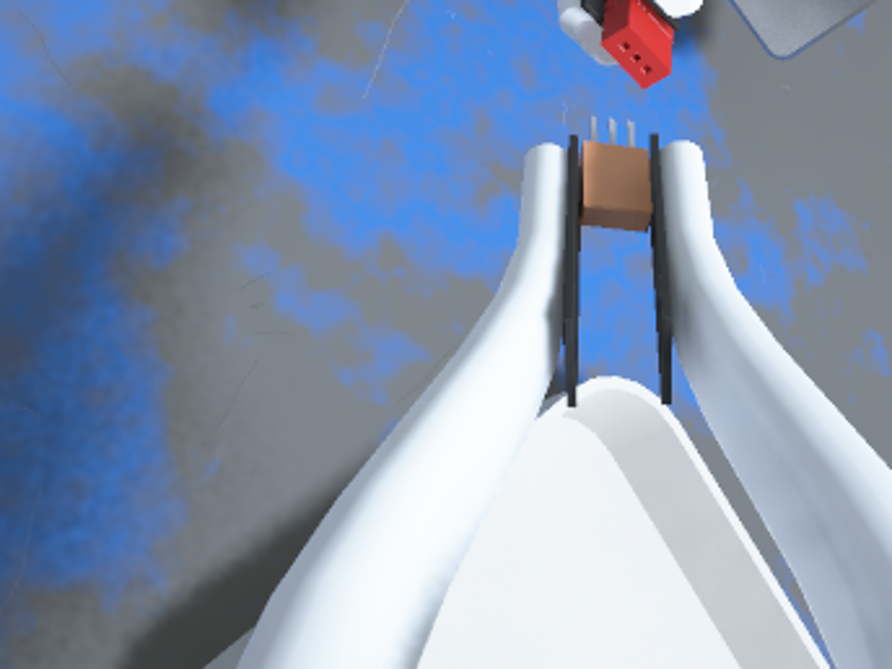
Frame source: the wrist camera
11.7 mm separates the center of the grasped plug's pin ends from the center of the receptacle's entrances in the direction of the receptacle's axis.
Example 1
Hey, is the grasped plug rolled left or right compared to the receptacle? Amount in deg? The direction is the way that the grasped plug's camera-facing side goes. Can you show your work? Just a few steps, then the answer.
Across its tip, its midline runs from (590, 118) to (632, 123)
Matched to the receptacle, that would run from (598, 107) to (624, 133)
So it's rolled about 41° left
So: left, 41°

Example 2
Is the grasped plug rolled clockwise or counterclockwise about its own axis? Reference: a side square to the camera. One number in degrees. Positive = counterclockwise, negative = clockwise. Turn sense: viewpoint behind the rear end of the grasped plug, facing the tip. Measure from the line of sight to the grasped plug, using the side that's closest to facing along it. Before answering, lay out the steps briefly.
Across its tip, its midline runs from (590, 118) to (632, 123)
Square to the camera, that would run from (590, 121) to (633, 120)
So it's rolled about 13° clockwise
So: -13

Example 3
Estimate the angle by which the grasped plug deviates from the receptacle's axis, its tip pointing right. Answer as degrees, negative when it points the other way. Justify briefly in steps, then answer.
Tip at (611, 120)
10 mm back along its center line: (613, 169)
If it were straight, that would be at (606, 169)
The difference has a component of 7.0 px right
At about 7.78 px/mm, that's 7.0 / 7.78 = 0.9 mm
Its rear end leans asin(0.9 / 10) = 5° that way, so its tip points left
So: -5

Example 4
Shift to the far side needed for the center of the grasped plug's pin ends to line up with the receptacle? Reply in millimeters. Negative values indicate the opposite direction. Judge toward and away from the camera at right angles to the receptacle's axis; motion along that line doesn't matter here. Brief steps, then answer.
Tip at (611, 120), receptacle at (636, 58)
Gap along the axis ≈ 11.7 mm
Pushed straight in, it lands at (617, 70)
Its miss has a component of 13.5 px to the far side
Scale that way ≈ 5.6 px/mm
Offset = 13.5 / 5.6 = 2.4 mm
So: -2.4

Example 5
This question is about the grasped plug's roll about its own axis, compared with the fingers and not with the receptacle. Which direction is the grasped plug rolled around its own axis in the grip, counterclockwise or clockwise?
clockwise

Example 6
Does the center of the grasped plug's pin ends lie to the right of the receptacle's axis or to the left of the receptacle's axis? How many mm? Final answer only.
left, 2.6 mm

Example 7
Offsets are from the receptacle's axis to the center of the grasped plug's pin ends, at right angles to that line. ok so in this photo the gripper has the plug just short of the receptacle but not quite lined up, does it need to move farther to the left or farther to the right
farther to the right

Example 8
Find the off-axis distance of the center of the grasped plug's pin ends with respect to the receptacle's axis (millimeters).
3.5 mm
